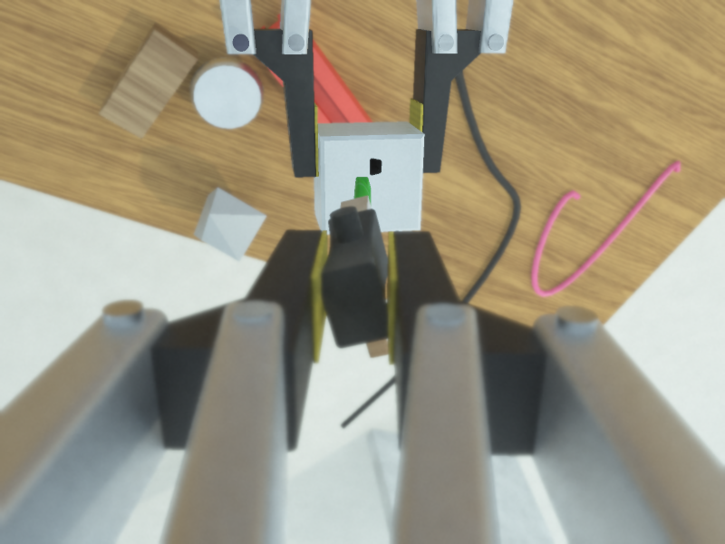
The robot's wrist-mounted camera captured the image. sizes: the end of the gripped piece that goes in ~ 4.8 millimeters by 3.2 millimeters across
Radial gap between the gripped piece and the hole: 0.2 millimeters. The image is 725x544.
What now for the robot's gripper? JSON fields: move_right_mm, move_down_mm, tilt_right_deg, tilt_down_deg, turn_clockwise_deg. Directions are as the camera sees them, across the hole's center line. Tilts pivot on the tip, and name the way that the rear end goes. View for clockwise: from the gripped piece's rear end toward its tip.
{"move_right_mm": 7.8, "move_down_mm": 1.4, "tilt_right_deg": 11, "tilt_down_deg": 0, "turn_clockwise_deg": 15}
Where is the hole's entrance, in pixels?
(375, 166)
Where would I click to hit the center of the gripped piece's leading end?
(363, 184)
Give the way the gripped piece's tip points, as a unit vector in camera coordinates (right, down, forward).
[0.02, -0.39, 0.92]
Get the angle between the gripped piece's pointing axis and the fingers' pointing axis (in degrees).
0
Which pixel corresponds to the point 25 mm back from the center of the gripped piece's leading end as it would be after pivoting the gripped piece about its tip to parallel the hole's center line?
(382, 213)
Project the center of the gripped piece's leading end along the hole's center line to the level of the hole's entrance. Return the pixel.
(349, 162)
